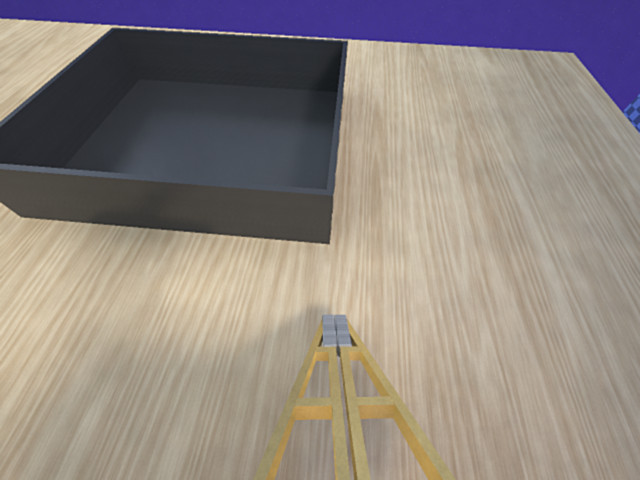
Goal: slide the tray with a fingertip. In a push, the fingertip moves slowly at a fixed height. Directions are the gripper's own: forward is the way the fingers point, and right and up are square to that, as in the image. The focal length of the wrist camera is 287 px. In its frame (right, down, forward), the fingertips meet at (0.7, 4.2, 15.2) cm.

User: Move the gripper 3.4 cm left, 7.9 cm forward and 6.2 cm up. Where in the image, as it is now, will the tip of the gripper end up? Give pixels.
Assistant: (281, 183)

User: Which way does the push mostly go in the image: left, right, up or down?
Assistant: up

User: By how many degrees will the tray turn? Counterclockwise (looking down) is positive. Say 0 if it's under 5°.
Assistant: 10

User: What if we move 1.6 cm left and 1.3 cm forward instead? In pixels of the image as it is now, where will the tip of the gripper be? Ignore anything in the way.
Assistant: (303, 307)
